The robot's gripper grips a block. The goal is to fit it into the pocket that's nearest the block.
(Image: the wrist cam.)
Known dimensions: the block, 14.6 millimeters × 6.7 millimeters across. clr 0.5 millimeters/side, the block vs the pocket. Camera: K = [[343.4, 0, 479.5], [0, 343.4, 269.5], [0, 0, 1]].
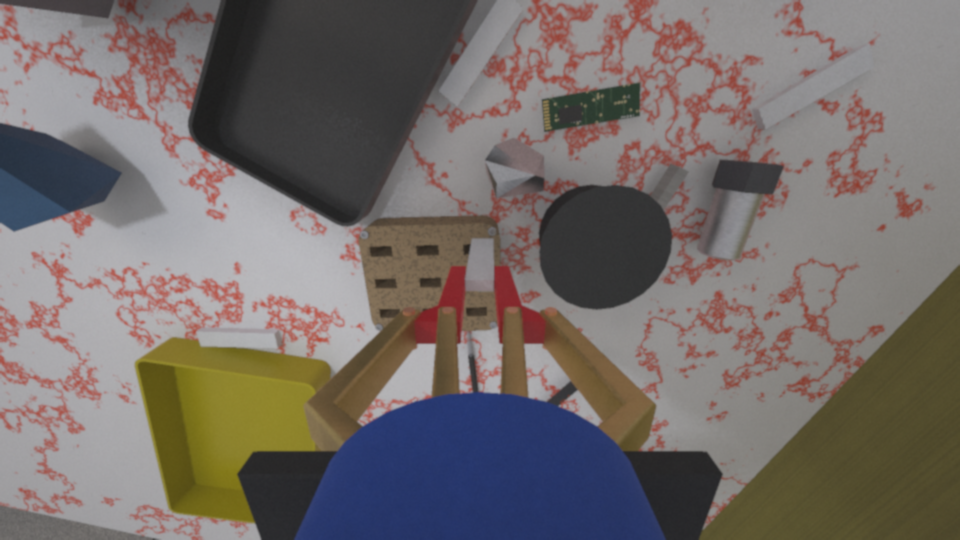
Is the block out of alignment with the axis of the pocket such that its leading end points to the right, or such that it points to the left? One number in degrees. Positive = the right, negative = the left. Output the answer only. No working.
+1.3

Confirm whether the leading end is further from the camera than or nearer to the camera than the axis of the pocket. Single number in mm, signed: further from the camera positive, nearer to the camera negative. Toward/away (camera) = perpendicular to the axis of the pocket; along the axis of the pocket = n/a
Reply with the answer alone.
-5.4

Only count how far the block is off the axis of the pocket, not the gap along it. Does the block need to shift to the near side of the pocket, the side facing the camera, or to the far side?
far

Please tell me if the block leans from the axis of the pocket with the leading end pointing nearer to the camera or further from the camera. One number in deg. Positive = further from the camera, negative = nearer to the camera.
-1.4

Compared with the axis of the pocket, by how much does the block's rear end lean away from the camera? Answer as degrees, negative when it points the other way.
+1.4

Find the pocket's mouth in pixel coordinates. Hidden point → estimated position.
(474, 249)

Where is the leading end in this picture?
(482, 243)

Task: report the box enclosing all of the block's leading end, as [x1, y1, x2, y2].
[471, 238, 493, 247]

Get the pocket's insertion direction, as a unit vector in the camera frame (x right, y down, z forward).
[0.01, -0.38, 0.93]

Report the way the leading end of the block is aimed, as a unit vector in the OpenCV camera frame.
[0.03, -0.40, 0.92]

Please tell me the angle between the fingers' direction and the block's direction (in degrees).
2.6°

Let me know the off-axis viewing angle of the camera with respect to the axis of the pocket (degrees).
18.8°

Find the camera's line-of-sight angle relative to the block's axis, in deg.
19.1°

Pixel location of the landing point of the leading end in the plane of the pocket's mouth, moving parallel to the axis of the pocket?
(482, 242)

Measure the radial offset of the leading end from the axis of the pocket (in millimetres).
7.7 mm
